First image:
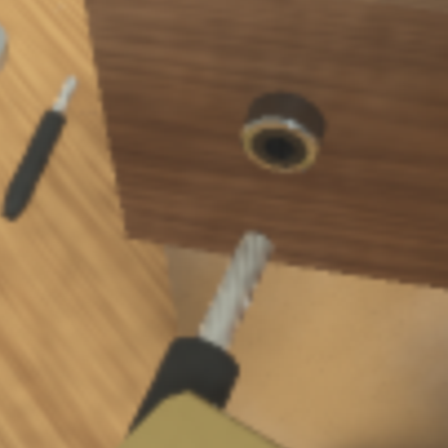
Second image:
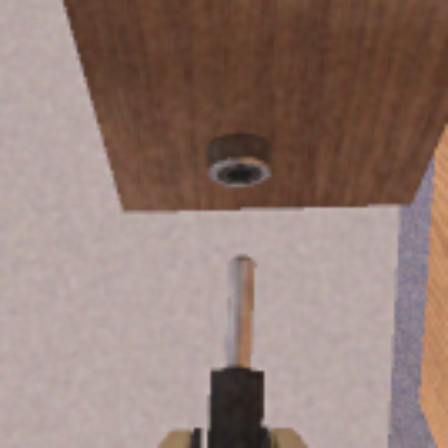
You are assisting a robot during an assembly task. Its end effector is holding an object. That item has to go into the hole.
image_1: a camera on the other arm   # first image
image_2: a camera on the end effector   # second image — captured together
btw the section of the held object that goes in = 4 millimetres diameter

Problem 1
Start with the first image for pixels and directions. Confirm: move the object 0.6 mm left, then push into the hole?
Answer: Not yet. Tilt the object's back end 8 degrees right and 2 degrees to the far side, pivoting on its tip. Then make that move, and slide it straight in.
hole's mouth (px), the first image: (278, 147)
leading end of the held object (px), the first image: (259, 240)
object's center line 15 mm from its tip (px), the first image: (214, 339)
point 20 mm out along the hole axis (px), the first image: (244, 275)
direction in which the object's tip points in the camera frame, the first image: [0.27, -0.67, 0.69]
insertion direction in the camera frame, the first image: [0.15, -0.74, 0.65]
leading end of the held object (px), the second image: (242, 258)
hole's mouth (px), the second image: (239, 174)
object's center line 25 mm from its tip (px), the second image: (235, 417)
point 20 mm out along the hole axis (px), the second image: (243, 290)
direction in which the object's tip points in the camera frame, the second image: [0.05, -0.98, 0.19]
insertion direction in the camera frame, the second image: [-0.01, -0.95, 0.32]
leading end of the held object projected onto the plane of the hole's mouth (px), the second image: (240, 173)
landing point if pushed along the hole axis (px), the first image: (283, 148)
